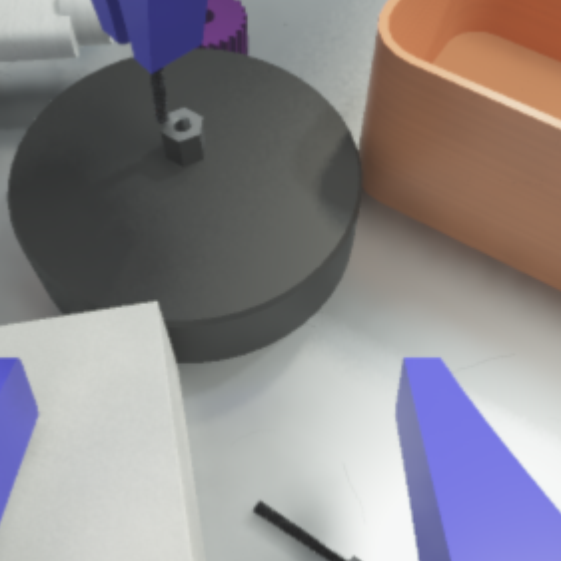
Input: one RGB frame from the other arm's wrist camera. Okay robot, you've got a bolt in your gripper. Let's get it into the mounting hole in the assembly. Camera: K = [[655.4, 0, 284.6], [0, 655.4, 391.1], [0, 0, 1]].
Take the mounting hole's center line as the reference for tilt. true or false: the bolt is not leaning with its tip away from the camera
true
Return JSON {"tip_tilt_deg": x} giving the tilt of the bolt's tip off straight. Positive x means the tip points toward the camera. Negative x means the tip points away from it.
{"tip_tilt_deg": 6}
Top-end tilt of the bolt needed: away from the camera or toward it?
The top end needs tilting 6° toward the camera.
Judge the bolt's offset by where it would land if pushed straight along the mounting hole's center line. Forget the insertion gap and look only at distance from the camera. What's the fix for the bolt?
Move it toward the camera.
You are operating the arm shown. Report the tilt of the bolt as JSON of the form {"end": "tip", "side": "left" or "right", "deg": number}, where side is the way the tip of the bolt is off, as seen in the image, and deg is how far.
{"end": "tip", "side": "left", "deg": 3}
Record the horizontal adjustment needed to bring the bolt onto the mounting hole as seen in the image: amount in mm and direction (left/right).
5 mm right
